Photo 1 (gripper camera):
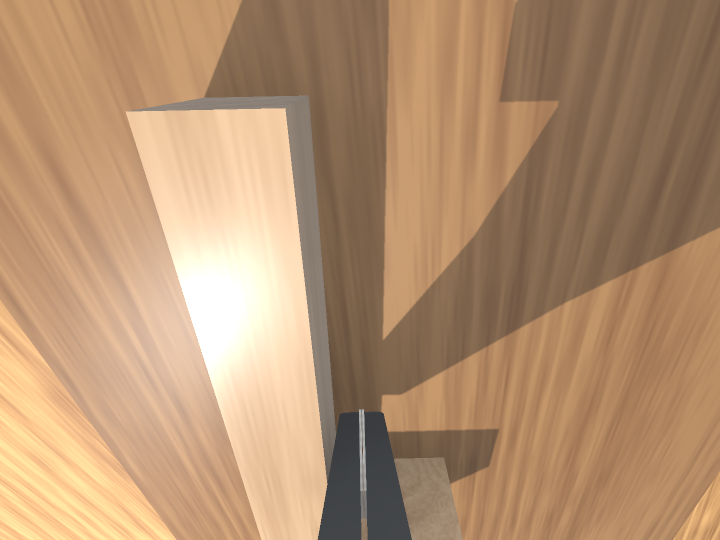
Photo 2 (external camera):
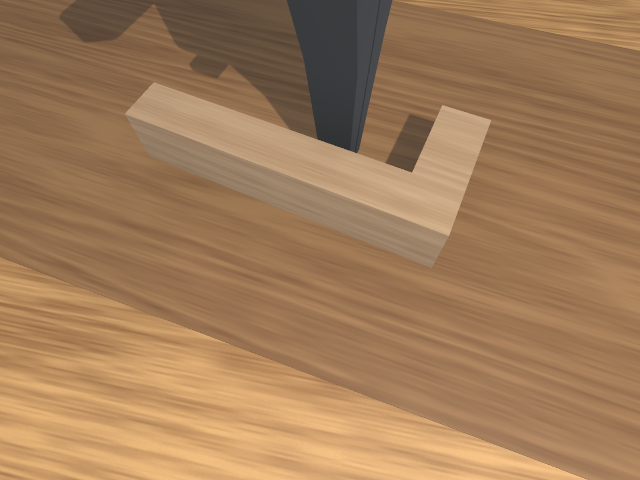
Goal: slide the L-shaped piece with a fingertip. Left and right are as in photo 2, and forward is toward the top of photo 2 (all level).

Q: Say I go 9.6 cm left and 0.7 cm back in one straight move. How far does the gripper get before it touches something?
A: About 0.3 cm
